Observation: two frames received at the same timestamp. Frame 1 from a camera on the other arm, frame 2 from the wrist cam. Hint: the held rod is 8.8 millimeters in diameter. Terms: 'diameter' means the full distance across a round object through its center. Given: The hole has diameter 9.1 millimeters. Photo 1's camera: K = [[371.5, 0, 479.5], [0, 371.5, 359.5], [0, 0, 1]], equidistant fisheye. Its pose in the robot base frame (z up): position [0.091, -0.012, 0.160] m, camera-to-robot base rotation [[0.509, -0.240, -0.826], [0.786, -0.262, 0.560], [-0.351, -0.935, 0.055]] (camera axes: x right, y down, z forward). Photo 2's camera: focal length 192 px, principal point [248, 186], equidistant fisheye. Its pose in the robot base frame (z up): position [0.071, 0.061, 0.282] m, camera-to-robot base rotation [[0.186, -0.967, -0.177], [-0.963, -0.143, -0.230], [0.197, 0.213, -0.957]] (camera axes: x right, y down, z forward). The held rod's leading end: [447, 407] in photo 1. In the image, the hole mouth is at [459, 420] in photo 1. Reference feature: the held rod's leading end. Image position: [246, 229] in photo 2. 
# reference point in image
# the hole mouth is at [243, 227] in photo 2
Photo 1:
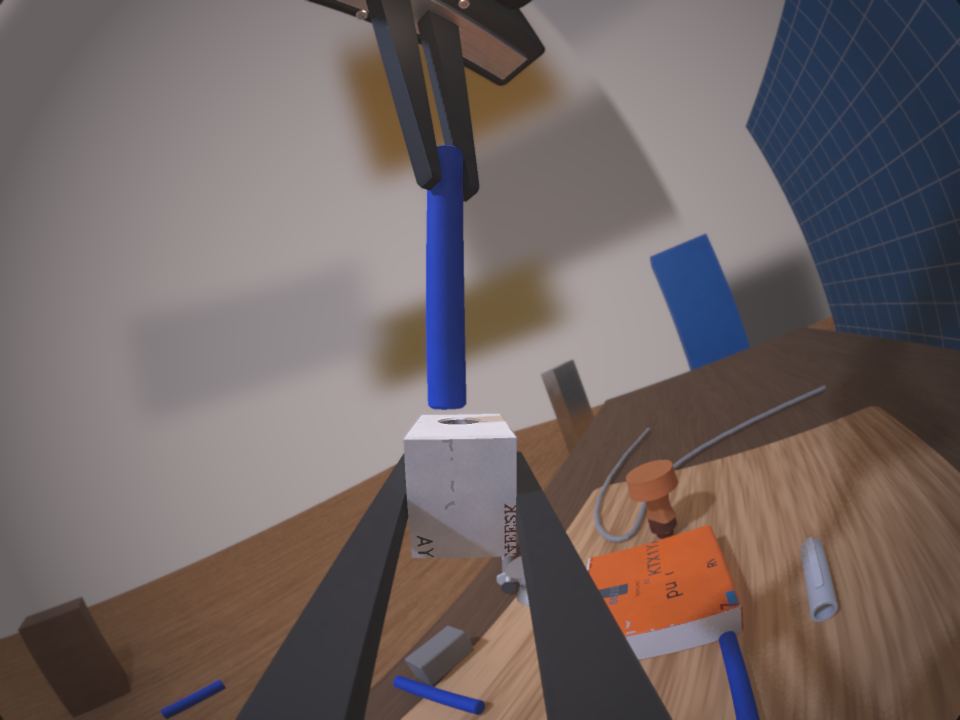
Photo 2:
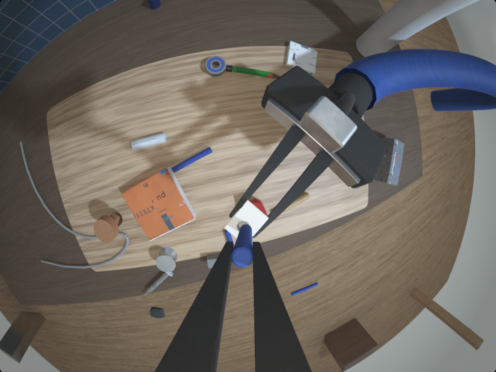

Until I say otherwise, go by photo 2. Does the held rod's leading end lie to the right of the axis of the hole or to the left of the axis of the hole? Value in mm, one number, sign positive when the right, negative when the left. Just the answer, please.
2.2
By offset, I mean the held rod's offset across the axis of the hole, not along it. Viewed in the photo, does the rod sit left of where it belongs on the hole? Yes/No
No
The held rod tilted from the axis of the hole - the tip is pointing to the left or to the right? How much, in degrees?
0°
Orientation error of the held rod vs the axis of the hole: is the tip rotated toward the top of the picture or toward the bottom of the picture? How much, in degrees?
1° up
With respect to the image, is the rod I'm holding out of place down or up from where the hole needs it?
down
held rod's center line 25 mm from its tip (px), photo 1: [445, 298]
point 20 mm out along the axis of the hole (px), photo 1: [457, 333]
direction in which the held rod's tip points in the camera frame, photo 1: [0.02, 1.00, -0.01]
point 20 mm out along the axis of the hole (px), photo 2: [242, 231]
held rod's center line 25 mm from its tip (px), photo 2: [244, 237]
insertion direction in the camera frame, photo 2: [0.01, 0.06, 1.00]
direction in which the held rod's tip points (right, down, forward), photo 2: [0.02, 0.05, 1.00]
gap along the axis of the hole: 3.1 mm
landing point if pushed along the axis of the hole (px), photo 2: [246, 229]
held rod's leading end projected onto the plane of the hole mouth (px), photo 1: [447, 421]
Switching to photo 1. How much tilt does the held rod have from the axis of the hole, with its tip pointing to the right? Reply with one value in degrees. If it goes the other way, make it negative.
0
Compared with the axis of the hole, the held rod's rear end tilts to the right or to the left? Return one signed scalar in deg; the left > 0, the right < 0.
0
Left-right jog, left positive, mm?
-2.7 mm
